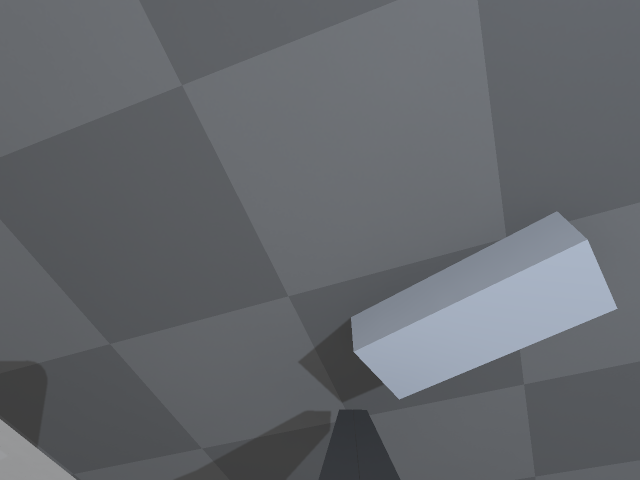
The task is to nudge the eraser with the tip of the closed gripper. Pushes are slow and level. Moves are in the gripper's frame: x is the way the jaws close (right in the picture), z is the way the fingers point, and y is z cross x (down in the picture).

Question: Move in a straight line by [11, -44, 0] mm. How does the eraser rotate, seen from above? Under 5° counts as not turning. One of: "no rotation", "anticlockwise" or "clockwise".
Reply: clockwise

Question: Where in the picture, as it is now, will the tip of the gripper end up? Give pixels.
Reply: [406, 313]

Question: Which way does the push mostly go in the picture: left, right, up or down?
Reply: up
